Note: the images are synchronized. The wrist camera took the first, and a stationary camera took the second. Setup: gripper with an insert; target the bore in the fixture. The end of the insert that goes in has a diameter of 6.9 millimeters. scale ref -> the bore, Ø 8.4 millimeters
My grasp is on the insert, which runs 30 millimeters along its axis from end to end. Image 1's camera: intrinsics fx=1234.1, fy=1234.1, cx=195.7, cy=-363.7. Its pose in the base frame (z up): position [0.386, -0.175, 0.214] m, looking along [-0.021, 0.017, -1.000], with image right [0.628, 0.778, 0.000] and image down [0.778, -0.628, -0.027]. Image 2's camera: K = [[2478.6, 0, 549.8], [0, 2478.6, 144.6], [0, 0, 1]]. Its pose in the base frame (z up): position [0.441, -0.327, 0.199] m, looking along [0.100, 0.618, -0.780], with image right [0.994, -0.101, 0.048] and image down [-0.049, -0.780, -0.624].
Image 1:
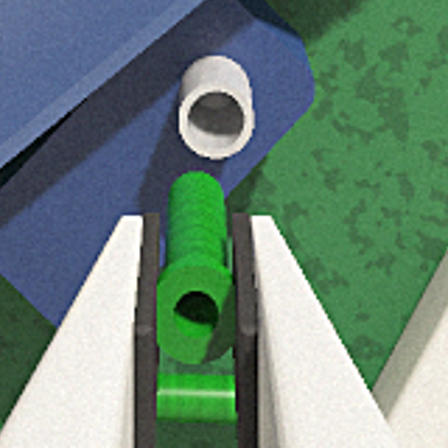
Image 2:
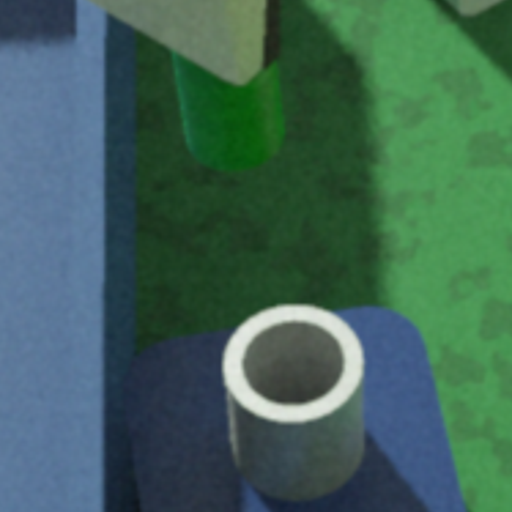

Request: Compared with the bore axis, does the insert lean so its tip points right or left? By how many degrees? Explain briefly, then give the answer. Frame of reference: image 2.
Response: Tip at [235, 134]
10 mm back along its center line: [221, 37]
If it were straight, that would be at [227, 40]
The difference has a component of 5.8 px left
At about 14.97 px/mm, that's 5.8 / 14.97 = 0.4 mm
Its rear end leans asin(0.4 / 10) = 2° that way, so its tip points right
Answer: right, 2°

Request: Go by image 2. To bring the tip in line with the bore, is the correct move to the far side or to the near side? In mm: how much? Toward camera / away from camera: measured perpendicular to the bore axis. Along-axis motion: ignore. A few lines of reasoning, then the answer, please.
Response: Image 2: tip at [235, 134], bore at [293, 362]
Image 1: tip at [195, 200], bore at [216, 120]
Let g be the gap along the axis, d the offset away from image 2's camera, and s the offset to the right in image 2
s ≈ -3.1 mm
In image 2 it looks 16.3 mm out along the axis: 0.55 g + 0.83 d + 0.01 s = 16.3
In image 1 it looks 9.0 mm out along the axis: 0.34 g - 0.58 d + 0.74 s = 9.0
Solving: g = 31.3 mm, d = -1.1 mm
Answer: far side, 1.1 mm
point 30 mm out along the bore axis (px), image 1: [220, 209]
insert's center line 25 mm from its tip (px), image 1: [196, 293]
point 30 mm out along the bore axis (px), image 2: [279, 128]
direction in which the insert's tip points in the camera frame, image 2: [-0.01, 0.65, 0.76]
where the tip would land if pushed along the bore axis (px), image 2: [255, 378]
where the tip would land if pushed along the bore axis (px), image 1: [195, 109]
